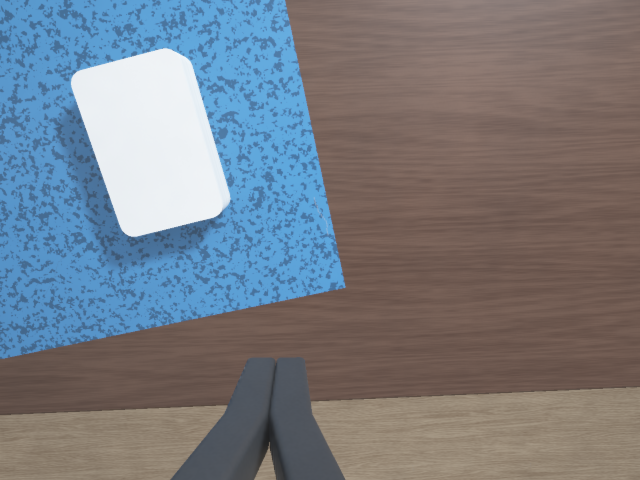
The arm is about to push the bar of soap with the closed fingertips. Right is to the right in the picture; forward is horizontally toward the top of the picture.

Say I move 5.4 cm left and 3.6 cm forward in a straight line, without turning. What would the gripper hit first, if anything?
Nothing
